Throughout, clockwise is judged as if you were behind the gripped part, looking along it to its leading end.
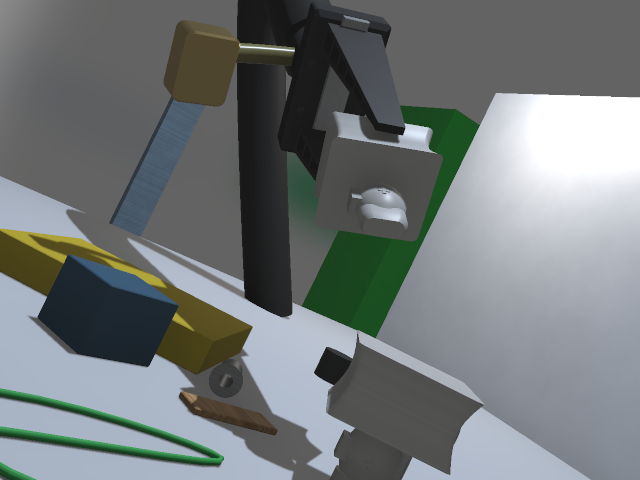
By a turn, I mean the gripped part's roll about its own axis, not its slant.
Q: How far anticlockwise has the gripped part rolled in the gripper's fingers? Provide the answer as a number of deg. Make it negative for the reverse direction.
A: -4
